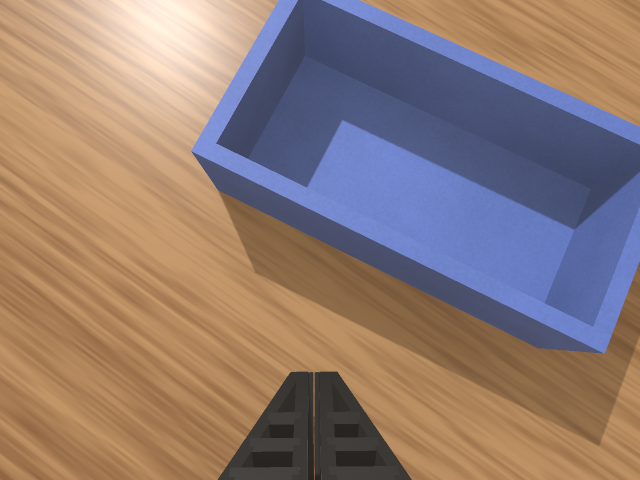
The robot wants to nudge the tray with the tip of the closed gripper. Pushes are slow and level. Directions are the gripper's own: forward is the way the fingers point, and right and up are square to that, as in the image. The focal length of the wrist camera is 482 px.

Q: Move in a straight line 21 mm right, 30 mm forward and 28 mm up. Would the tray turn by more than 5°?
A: No.

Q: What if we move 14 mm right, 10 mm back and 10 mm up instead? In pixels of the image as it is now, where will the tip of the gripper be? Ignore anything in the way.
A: [380, 395]

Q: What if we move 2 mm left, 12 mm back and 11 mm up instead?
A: [304, 399]

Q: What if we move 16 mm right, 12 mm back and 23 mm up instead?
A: [399, 361]

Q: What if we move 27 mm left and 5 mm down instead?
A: [204, 398]
